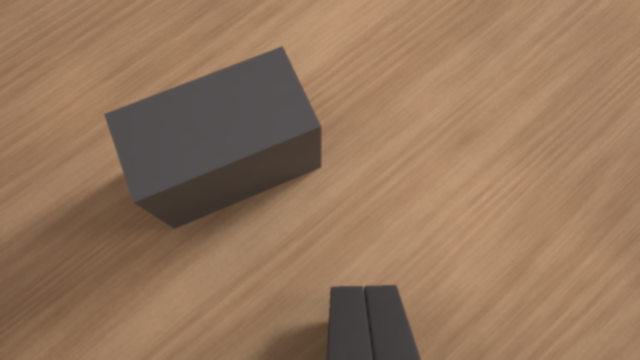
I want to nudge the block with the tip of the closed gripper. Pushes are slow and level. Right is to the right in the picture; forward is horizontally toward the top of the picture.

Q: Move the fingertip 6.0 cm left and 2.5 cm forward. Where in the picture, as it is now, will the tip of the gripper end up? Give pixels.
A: [123, 197]

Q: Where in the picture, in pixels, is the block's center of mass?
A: [224, 143]

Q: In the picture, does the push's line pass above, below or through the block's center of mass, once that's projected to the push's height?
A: Below it

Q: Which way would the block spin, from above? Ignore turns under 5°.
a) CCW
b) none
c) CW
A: c
